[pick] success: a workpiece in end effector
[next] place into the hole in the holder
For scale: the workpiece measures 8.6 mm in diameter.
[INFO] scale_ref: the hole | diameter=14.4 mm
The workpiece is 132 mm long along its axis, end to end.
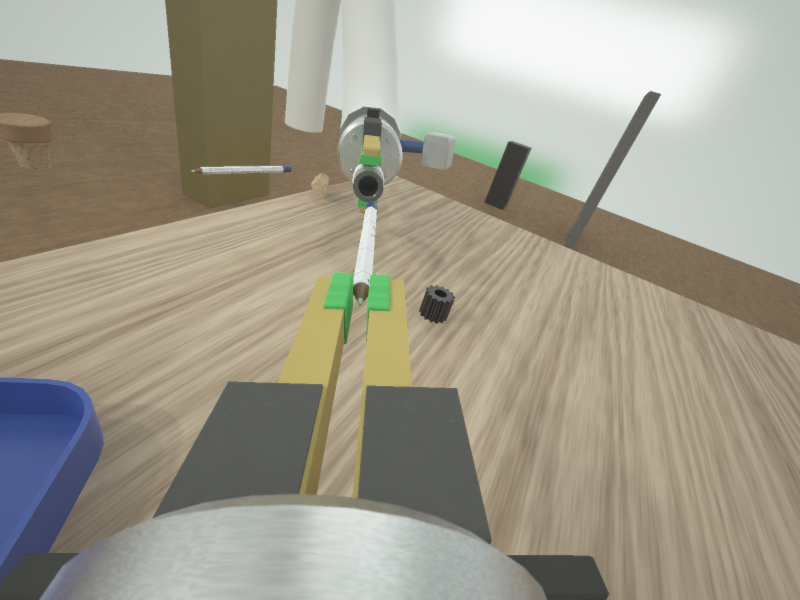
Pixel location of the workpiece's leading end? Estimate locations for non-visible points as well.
(371, 207)
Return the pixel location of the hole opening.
(368, 186)
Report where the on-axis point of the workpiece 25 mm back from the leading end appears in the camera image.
(370, 218)
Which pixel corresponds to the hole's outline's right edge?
(378, 186)
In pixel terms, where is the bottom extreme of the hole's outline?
(368, 196)
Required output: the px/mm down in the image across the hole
1.4
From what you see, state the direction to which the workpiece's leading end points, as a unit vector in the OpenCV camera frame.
[-0.03, -0.50, 0.87]
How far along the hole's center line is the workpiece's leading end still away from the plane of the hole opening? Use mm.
Unclear from nearly end-on: about 0 to 24 mm. A look from the side would help.
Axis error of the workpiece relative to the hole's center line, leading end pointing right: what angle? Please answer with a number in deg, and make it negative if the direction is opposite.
2
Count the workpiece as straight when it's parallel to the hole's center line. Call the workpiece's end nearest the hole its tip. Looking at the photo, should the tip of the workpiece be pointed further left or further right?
It should be pointed further left.
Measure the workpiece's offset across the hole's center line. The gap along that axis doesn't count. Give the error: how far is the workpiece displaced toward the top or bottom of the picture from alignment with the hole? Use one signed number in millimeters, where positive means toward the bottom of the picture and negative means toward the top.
+10.6 mm
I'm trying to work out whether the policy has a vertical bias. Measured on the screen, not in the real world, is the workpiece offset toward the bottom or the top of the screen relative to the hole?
Bottom
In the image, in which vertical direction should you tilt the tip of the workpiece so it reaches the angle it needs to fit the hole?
Down
